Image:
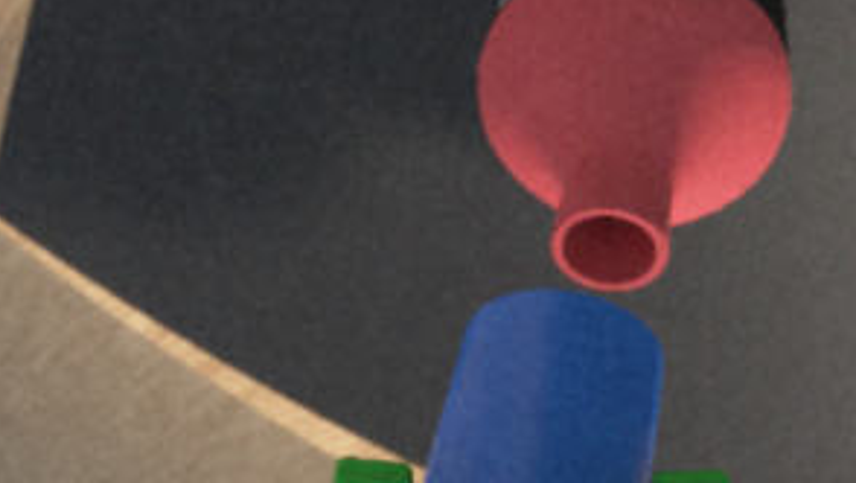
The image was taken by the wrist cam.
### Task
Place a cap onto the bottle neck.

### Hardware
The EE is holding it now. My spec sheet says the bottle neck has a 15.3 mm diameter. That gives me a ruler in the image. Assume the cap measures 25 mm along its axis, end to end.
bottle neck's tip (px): (608, 250)
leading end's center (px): (563, 351)
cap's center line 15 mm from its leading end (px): (540, 468)
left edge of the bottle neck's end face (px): (551, 241)
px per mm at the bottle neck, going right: 7.7
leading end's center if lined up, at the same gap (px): (579, 421)
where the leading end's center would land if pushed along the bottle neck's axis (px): (596, 180)
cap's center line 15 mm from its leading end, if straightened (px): (541, 463)
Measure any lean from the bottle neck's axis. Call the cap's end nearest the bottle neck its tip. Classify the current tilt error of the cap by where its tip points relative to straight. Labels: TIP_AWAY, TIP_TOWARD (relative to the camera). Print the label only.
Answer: TIP_TOWARD
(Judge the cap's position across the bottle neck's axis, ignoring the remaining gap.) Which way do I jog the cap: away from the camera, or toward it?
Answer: away
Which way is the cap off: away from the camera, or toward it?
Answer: toward
